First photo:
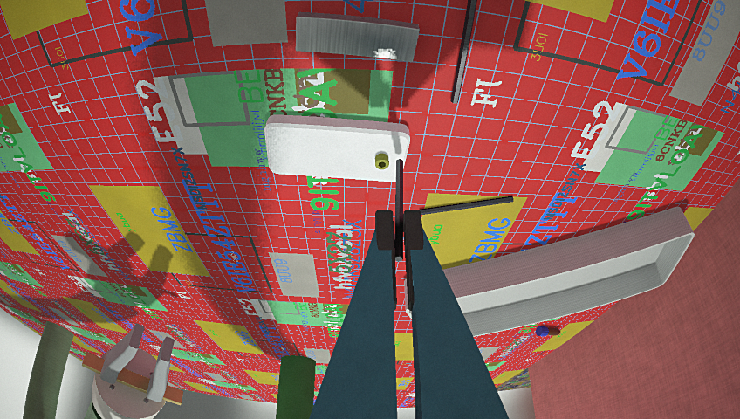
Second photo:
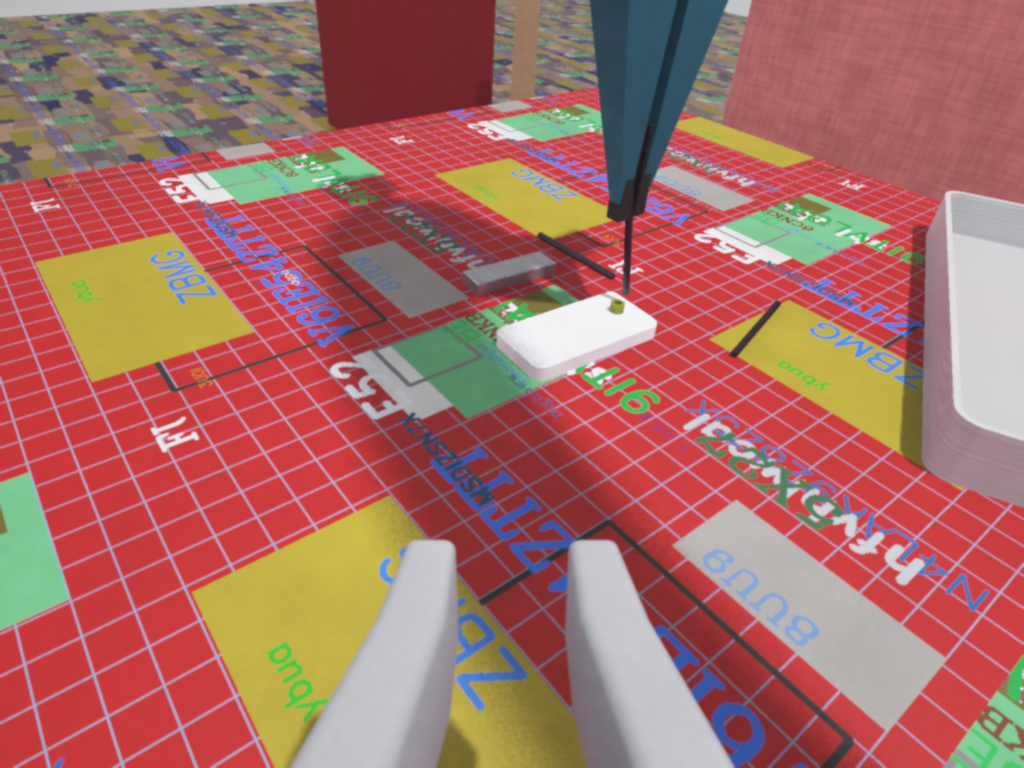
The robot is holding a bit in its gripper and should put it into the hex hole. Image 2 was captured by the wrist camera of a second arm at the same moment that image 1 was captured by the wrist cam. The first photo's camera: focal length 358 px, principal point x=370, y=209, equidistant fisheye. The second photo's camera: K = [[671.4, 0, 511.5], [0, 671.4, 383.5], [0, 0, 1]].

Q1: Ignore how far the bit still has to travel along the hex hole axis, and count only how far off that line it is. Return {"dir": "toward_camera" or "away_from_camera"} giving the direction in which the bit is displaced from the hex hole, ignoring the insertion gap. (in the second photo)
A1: {"dir": "away_from_camera"}

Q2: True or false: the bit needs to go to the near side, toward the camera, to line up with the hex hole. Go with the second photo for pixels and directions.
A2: True

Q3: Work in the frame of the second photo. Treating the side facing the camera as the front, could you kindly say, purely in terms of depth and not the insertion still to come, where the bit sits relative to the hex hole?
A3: Behind it

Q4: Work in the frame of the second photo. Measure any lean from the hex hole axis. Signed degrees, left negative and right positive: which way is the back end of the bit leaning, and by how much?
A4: -7°

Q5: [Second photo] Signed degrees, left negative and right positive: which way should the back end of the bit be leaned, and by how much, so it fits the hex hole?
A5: +7°

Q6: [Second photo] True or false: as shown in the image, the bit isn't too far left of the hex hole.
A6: True

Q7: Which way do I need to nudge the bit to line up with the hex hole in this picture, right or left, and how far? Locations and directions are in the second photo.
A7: Left, 3 mm
